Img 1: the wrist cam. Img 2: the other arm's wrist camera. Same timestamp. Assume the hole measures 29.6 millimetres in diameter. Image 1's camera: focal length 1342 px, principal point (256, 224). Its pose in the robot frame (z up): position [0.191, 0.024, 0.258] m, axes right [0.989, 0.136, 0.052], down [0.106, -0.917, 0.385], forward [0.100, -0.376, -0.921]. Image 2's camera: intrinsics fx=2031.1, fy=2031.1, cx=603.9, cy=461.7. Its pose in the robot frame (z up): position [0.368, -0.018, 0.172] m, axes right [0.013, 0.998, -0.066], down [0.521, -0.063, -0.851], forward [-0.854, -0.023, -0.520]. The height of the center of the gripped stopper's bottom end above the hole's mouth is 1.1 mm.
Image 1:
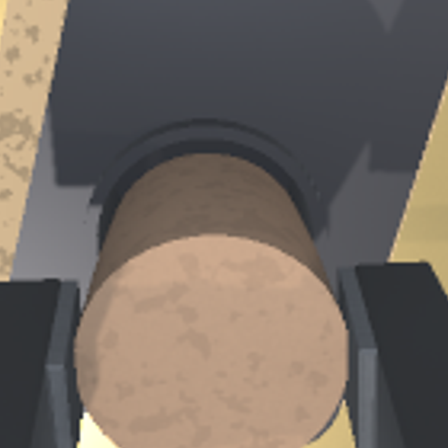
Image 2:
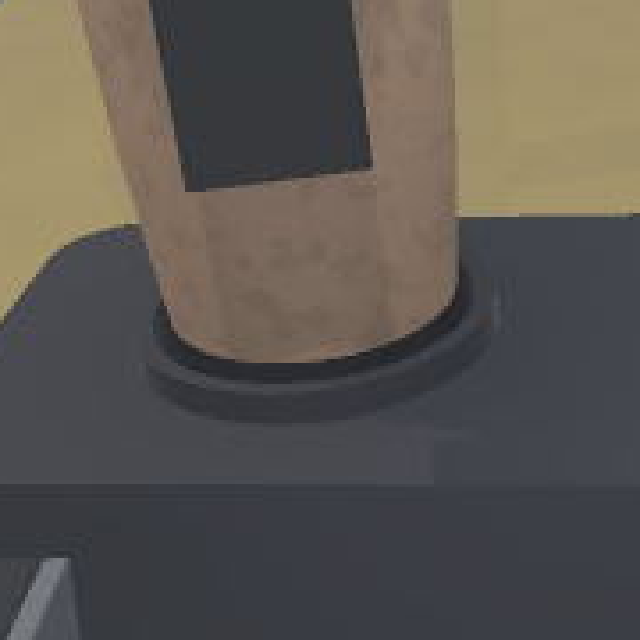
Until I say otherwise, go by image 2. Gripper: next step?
It's lined up and straight, so guide it straight in.
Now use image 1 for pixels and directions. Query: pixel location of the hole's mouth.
(205, 241)
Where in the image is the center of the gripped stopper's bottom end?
(206, 243)
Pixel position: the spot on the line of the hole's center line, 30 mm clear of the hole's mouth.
(210, 343)
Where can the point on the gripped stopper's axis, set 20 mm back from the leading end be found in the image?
(209, 309)
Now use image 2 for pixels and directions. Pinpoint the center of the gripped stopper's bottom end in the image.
(313, 294)
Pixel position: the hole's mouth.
(315, 304)
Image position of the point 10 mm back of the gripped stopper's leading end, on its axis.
(297, 192)
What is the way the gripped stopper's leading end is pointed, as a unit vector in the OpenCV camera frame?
[0.07, 0.85, 0.52]
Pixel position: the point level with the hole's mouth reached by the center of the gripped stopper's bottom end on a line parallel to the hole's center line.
(315, 304)
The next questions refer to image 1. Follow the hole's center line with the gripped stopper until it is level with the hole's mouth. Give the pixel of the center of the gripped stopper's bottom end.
(206, 240)
